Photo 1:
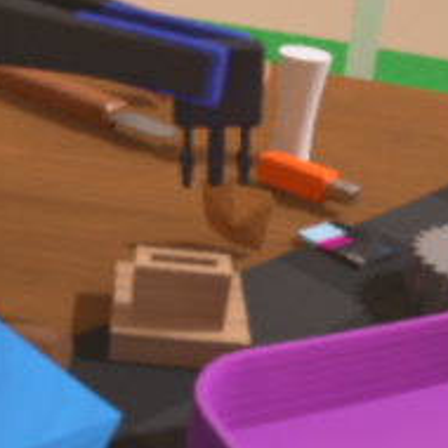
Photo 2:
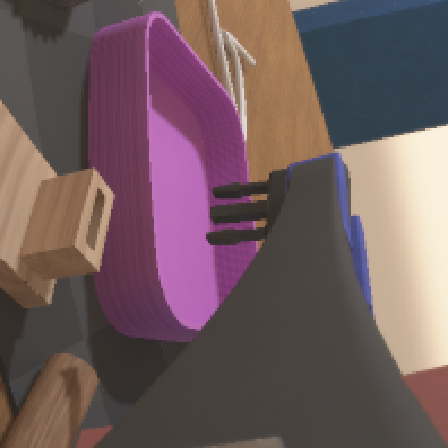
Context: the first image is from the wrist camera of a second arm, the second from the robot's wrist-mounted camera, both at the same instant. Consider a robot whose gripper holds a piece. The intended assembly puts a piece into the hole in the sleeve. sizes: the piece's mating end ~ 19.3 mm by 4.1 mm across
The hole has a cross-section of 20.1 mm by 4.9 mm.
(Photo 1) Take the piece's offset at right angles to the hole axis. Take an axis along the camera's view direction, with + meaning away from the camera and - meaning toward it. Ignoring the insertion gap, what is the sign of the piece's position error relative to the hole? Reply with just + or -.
-
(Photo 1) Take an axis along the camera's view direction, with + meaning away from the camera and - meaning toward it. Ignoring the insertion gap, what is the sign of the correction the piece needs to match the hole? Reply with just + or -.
+
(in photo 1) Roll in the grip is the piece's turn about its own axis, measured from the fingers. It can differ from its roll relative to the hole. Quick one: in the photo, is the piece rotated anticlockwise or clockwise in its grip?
It's rotated anticlockwise in its grip.
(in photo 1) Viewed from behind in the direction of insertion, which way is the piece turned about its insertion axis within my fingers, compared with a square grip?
Anticlockwise
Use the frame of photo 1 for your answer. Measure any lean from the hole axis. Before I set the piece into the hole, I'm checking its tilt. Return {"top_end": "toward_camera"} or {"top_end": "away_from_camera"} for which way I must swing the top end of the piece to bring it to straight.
{"top_end": "away_from_camera"}
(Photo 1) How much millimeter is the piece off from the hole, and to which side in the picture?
6 mm to the right
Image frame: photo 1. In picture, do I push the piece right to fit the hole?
No
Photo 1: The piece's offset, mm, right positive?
6 mm
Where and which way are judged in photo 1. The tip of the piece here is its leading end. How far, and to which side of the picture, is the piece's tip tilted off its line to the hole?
5° to the right
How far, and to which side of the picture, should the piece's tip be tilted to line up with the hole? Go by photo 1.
5° to the left
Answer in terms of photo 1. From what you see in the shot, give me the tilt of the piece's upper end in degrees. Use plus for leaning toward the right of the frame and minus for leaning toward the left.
-5°
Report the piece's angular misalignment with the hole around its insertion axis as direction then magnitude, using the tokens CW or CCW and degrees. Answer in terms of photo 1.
CCW 6
